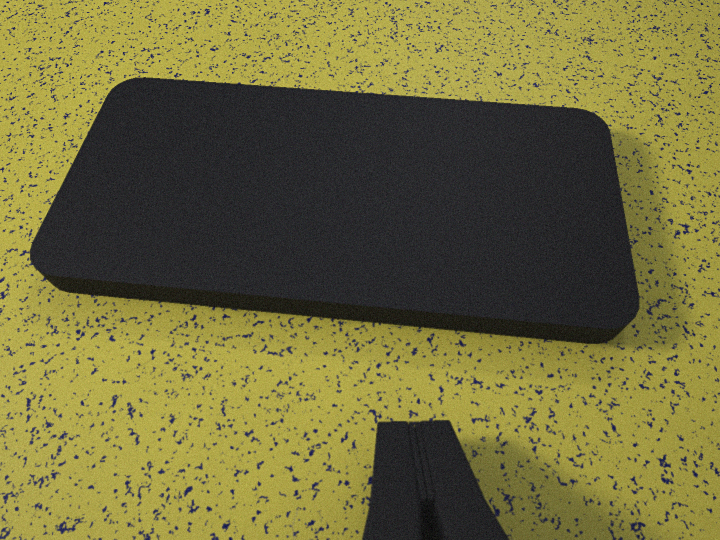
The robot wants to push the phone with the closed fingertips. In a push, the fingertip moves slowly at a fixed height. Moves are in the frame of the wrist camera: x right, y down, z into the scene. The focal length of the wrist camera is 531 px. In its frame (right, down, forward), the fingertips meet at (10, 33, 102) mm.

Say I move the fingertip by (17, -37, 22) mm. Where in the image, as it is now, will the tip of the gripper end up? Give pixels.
(479, 255)

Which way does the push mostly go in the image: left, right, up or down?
up

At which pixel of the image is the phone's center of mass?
(340, 193)

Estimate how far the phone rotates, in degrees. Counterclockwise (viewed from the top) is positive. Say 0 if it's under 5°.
15
